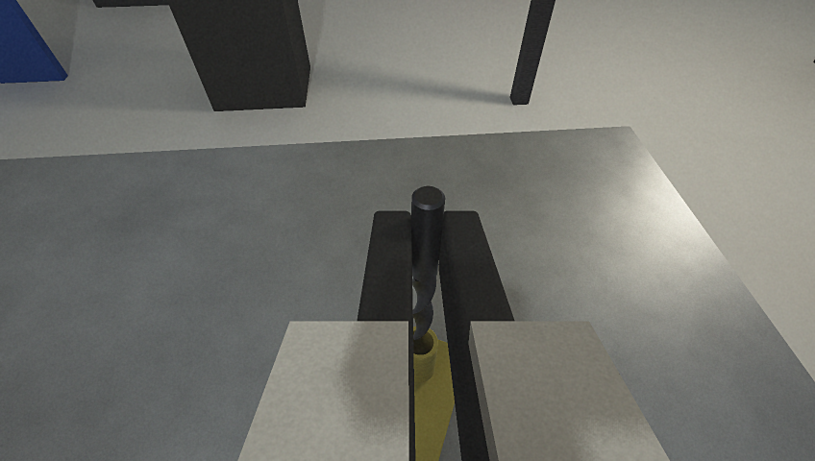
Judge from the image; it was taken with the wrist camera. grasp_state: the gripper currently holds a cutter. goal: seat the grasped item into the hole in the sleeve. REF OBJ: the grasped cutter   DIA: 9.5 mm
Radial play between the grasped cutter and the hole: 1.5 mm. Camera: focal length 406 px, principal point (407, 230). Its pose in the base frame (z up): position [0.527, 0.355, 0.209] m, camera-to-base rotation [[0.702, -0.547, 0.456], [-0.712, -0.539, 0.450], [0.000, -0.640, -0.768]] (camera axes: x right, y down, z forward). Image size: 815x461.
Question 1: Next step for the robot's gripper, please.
It's lined up and straight, so push it straight in.
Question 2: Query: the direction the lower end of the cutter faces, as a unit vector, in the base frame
[0.00, 0.00, -1.00]
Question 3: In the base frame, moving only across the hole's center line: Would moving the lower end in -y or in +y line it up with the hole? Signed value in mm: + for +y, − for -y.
0
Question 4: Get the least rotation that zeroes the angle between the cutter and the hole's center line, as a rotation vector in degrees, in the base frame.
[0, 0, 0]
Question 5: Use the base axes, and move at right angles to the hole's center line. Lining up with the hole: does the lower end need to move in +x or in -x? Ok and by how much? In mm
0 mm
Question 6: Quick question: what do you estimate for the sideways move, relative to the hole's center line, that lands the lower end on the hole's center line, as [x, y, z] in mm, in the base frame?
[-0.3, -0.3, 0.0]
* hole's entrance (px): (420, 342)
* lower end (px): (420, 331)
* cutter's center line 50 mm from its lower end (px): (424, 267)
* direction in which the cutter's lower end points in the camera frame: [0.00, 0.64, 0.77]
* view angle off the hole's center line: 24°
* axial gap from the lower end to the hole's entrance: 10 mm
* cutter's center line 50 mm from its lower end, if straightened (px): (424, 267)
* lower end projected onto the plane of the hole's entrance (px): (420, 341)
